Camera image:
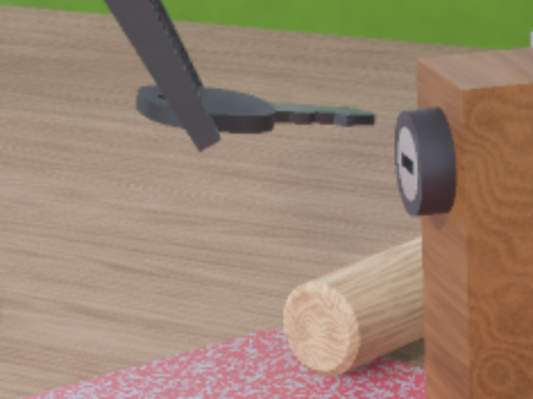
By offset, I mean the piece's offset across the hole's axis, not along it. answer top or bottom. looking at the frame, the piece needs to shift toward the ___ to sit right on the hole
bottom

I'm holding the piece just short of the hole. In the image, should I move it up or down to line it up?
down

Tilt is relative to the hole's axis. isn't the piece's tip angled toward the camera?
no

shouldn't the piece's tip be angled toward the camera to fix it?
yes

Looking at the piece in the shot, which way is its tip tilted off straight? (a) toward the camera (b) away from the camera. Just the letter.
b

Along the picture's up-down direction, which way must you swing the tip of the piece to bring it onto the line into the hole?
Upward
